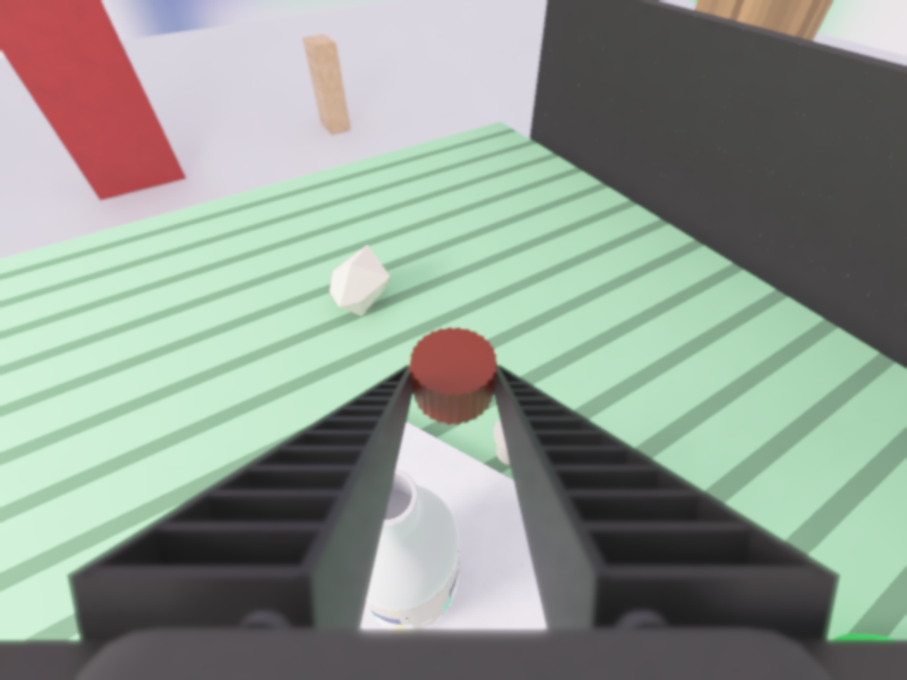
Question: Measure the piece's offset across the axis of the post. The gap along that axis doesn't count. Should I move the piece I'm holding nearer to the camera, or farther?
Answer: I should move it nearer.

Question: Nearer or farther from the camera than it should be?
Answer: farther

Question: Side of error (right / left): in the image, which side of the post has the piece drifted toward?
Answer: Right

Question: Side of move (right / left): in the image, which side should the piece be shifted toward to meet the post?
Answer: Left
